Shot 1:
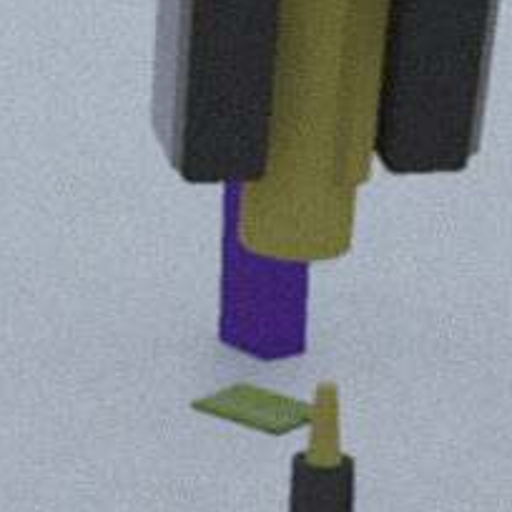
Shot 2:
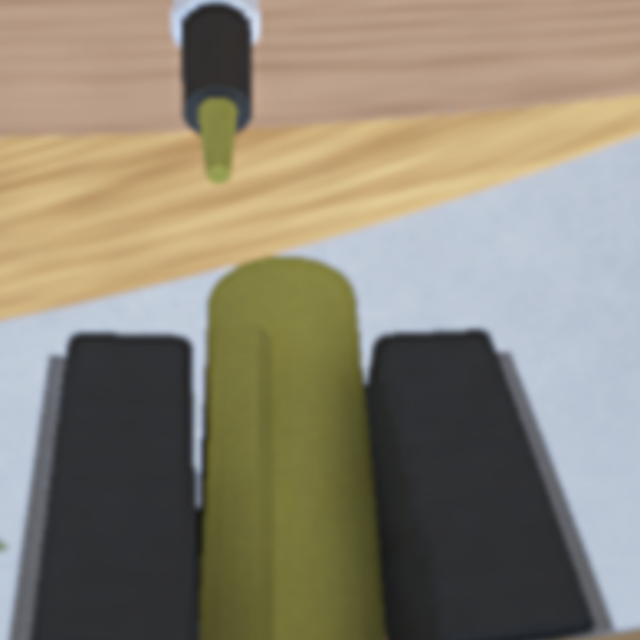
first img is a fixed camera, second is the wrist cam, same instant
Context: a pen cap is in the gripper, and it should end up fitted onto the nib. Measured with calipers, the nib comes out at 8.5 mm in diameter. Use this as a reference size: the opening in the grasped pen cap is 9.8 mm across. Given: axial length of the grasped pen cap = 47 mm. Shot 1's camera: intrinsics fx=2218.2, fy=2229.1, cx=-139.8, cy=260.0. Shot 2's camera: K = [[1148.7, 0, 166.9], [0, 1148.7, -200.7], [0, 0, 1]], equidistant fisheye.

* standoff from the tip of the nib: 18.6 mm
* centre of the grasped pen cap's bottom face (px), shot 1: (294, 243)

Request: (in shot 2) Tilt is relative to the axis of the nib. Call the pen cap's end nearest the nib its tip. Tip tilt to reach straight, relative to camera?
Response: 3° toward the camera.

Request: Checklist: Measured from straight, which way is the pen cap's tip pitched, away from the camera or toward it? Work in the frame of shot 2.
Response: The tip is pitched 3° away from the camera.
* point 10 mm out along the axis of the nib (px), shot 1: (330, 306)
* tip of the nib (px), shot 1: (326, 385)
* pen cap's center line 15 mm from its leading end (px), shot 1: (305, 121)
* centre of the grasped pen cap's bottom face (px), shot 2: (282, 304)
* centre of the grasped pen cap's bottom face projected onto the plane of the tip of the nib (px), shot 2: (272, 162)
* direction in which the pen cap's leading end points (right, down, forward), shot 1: [-0.02, 0.94, 0.33]
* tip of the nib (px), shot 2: (218, 174)
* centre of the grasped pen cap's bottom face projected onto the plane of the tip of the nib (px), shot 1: (288, 392)

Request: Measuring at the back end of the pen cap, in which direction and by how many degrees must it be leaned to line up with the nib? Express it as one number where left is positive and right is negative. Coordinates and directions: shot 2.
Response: -2°

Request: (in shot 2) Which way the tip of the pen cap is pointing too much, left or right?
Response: It points too much to the right.
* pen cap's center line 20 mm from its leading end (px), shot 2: (286, 489)

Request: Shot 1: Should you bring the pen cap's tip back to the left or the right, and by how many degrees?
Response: The right, 3°
